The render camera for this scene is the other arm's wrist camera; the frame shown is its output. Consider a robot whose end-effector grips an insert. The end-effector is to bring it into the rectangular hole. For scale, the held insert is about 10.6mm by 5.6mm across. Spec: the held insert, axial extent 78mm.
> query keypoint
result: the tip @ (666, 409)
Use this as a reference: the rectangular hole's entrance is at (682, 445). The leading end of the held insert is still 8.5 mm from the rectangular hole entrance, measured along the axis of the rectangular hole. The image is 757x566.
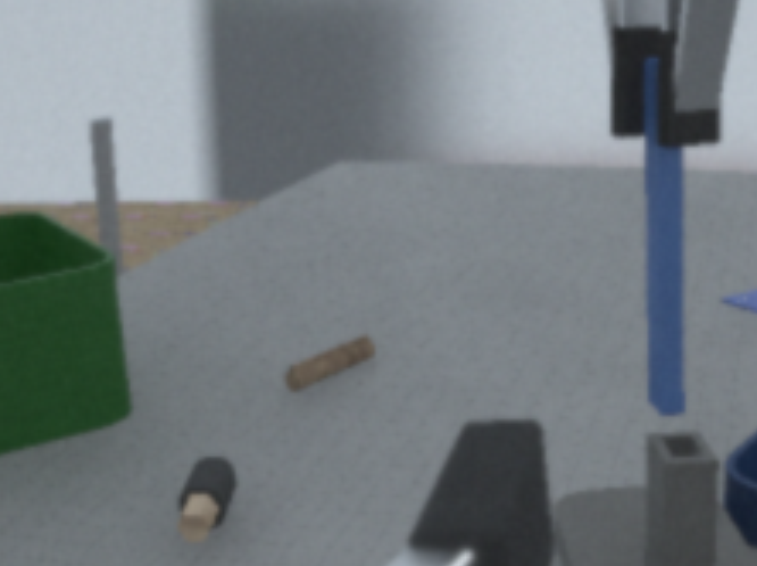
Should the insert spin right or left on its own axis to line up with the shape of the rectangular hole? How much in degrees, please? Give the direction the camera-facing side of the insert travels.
Unclear from this view: probably between 9° left and 25° right. A closer look or another angle would help.

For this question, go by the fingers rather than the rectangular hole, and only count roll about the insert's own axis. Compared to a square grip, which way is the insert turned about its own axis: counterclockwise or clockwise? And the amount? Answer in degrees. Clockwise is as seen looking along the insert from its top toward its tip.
Can't tell exactly from this view: probably between 37° clockwise and 3° clockwise. A closer look or another angle would help.

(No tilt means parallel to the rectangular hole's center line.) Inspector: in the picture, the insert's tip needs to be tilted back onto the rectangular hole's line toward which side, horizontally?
Left

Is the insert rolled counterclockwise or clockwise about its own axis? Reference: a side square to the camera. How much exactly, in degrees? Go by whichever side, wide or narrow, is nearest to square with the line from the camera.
Can't tell exactly from this view: somewhere between 3° clockwise and 32° counterclockwise. I'd look again from closer, or from another side.

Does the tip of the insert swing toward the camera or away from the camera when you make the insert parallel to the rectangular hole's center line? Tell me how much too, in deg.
away, 3°

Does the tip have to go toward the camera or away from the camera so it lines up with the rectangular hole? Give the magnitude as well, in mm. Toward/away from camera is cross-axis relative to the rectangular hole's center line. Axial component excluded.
toward, 1 mm

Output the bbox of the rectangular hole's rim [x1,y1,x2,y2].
[660, 434, 703, 457]

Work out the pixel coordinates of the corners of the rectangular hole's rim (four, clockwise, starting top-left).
(660, 437), (690, 434), (703, 454), (673, 457)

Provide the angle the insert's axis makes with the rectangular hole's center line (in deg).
3°

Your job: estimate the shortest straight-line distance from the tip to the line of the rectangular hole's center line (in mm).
4 mm
